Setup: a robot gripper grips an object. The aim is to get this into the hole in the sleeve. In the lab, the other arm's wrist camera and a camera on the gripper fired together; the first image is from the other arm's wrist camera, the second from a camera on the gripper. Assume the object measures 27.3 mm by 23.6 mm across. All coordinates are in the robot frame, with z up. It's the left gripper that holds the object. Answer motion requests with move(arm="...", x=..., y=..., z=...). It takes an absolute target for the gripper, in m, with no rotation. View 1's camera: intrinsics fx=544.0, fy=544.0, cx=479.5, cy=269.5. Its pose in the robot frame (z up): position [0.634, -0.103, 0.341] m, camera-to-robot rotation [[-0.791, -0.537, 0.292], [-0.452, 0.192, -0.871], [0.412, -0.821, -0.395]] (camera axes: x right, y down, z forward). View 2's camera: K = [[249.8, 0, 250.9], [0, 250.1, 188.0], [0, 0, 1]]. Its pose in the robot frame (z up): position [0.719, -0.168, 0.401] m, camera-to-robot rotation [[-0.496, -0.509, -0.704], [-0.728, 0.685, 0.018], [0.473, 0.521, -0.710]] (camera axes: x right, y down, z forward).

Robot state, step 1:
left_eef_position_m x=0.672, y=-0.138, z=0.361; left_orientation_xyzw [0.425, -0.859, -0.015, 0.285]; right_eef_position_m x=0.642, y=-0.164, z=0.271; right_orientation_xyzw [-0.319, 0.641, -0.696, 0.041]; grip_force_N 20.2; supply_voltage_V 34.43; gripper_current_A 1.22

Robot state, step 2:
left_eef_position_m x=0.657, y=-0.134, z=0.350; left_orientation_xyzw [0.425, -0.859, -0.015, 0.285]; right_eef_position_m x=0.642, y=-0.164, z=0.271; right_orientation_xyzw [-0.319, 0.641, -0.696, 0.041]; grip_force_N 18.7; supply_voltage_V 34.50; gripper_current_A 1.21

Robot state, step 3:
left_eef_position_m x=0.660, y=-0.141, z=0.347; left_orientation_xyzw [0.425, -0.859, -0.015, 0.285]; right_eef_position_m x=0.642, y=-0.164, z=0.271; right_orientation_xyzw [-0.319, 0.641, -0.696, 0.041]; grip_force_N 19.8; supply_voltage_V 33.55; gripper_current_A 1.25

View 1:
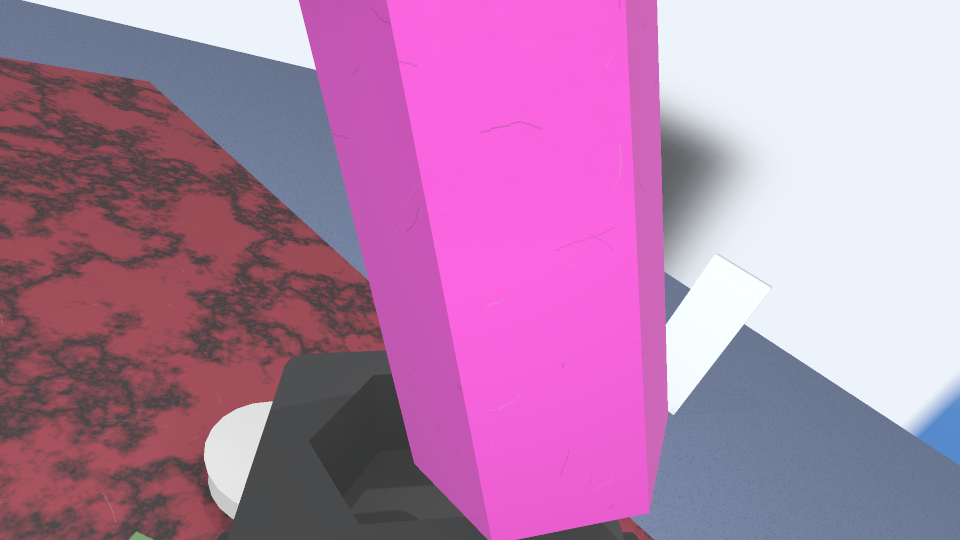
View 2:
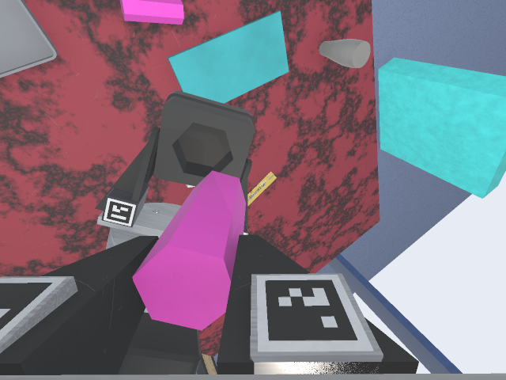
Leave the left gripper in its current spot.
move(arm="left", x=0.660, y=-0.141, z=0.347)
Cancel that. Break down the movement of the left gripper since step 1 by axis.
x=-0.012, y=-0.003, z=-0.014
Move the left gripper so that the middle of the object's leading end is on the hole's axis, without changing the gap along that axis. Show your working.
Now at x=0.660, y=-0.141, z=0.347
Move by x=0.018, y=-0.006, z=-0.005
x: 0.660 + 0.018 = 0.678
y: -0.141 - 0.006 = -0.147
z: 0.347 - 0.005 = 0.342
Answer: move(arm="left", x=0.678, y=-0.147, z=0.342)
